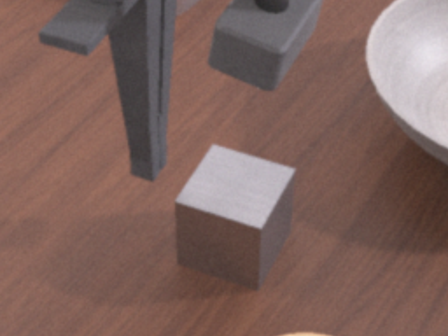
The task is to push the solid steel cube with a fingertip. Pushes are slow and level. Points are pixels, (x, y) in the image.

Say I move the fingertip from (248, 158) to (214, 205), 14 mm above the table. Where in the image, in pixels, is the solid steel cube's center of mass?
(235, 217)

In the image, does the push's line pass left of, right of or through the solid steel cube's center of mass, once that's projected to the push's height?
Left of it

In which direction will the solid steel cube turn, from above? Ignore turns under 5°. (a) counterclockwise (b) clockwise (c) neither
a
